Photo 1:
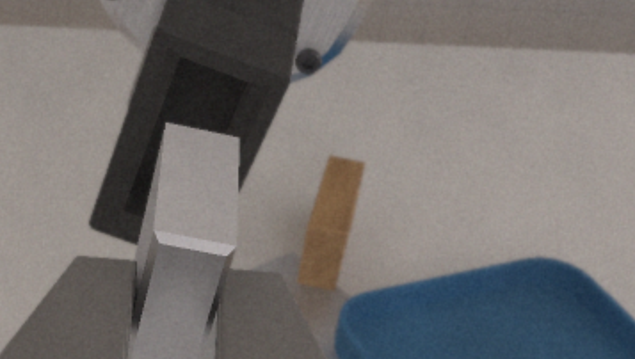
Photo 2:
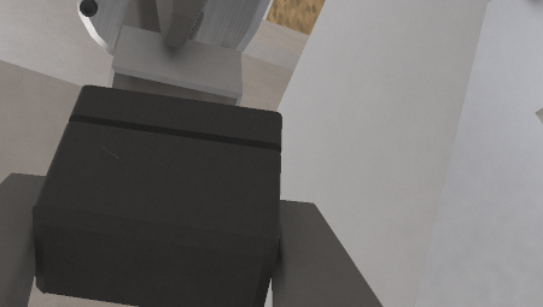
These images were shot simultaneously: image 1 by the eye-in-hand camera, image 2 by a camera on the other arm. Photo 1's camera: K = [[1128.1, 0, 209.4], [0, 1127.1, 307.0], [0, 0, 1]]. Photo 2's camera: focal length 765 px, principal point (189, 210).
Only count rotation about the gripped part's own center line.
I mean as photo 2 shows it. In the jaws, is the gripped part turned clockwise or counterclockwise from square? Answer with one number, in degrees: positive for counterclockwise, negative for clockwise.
7.8
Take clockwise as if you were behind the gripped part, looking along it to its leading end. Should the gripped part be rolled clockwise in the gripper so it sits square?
no
